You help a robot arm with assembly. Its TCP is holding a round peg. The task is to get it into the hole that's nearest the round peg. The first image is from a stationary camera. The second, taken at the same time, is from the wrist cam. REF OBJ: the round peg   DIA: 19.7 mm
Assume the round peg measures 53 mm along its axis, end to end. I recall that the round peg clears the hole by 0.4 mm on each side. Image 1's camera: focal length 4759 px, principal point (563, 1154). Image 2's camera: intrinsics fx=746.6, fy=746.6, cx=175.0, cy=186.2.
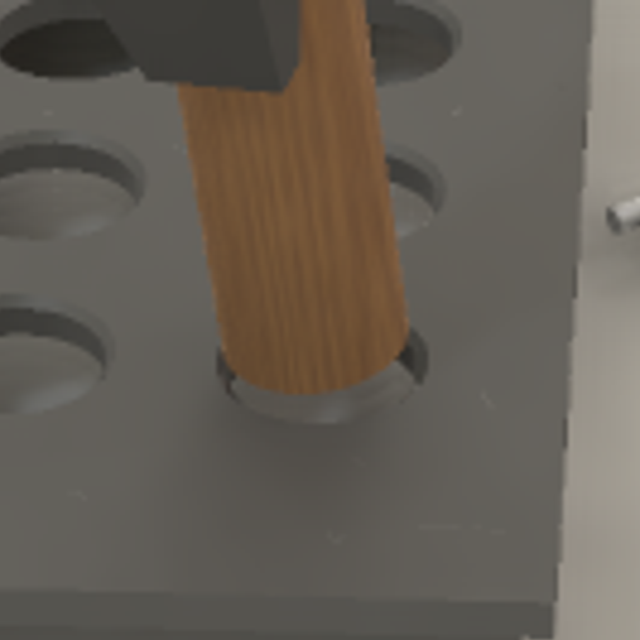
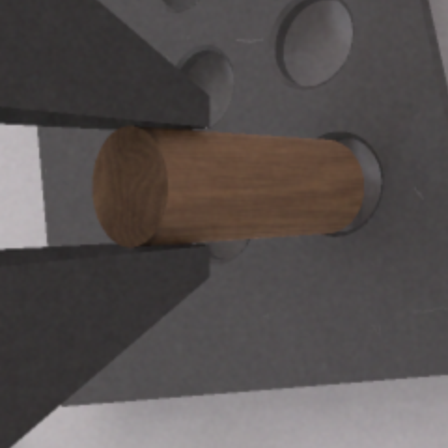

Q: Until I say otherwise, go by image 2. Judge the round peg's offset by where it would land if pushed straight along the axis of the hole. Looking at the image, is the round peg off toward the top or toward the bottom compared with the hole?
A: It's off toward the bottom of the image.

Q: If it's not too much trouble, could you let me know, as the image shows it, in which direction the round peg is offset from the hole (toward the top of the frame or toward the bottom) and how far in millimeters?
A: Toward the bottom of the frame, 1 mm

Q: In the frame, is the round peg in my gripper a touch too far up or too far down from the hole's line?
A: down

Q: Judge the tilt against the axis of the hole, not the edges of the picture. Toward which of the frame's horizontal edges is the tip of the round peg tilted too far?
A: Toward the top edge

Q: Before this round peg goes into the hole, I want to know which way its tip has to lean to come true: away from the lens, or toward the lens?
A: Away from the lens

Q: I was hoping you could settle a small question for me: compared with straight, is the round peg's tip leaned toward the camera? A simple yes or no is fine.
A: Yes
